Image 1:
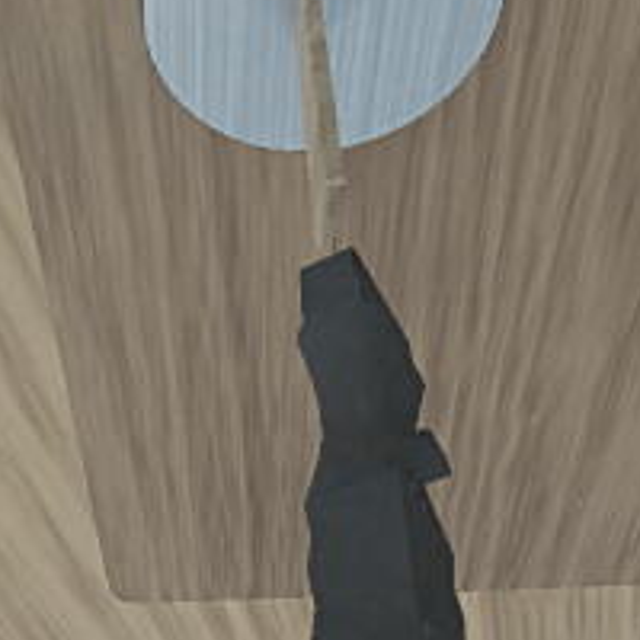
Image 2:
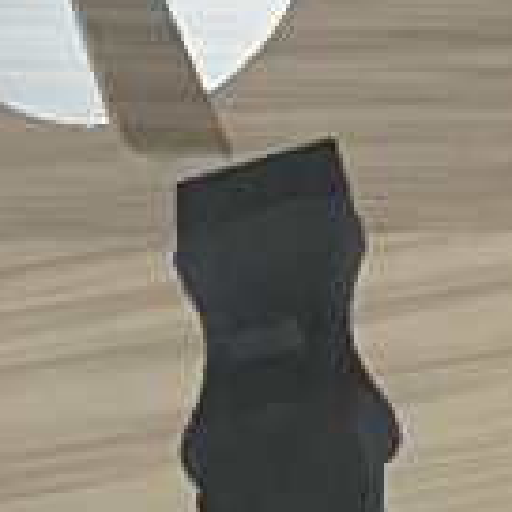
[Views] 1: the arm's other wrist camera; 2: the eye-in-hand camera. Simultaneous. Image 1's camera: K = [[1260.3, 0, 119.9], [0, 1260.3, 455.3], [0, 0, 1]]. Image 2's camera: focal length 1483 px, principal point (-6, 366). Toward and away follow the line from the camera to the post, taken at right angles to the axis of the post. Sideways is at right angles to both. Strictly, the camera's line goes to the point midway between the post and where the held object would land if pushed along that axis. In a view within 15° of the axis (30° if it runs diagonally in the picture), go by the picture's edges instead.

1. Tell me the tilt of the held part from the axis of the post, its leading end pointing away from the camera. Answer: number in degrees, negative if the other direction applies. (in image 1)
11
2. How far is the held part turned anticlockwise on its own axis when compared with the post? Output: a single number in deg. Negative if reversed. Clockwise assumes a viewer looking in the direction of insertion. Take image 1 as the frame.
30
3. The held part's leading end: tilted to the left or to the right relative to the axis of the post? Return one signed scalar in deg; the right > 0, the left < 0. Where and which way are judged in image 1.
1
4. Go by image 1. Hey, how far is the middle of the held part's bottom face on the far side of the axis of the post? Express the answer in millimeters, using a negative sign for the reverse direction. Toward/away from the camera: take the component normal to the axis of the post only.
8.0
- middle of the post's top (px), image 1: (331, 219)
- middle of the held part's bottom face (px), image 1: (355, 307)
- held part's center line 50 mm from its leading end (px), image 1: (384, 568)
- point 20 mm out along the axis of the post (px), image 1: (343, 323)
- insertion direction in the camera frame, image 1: [0.02, -0.80, 0.60]
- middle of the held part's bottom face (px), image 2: (262, 185)
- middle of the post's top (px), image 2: (178, 159)
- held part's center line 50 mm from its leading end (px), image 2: (293, 492)
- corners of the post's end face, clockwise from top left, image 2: (128, 149), (232, 154), (228, 169), (124, 165)
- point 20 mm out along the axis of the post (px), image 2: (215, 255)
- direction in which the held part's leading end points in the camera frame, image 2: [0.07, -0.68, 0.73]
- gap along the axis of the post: 10.1 mm
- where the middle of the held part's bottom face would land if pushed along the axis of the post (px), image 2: (241, 140)
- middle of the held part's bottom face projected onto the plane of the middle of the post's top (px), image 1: (348, 257)
